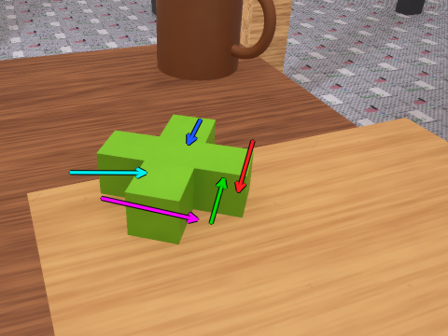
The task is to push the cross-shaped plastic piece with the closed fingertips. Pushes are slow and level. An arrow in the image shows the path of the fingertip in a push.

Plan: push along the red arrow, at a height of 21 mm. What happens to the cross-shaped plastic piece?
It slides, and turns clockwise by about 35° (seen from above).
